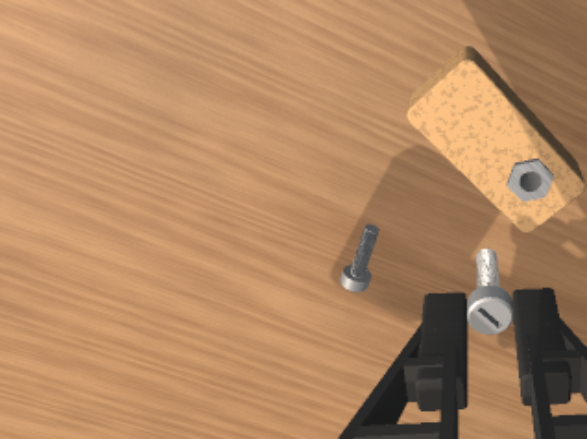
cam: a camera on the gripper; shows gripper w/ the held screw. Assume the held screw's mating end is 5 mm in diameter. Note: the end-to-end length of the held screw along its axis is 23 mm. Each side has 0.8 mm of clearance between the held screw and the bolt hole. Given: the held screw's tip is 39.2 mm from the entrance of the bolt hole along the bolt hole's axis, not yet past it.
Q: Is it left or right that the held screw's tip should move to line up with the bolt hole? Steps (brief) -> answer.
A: Tip at (486, 256), bolt hole at (530, 181)
Gap along the axis ≈ 39.2 mm
Pushed straight in, it lands at (483, 183)
Its miss has a component of 47.3 px left
Scale that way ≈ 3.45 px/mm
Offset = 47.3 / 3.45 = 13.7 mm
Answer: Right

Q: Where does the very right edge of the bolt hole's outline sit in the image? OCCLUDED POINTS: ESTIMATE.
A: (541, 180)

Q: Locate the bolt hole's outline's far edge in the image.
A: (531, 191)
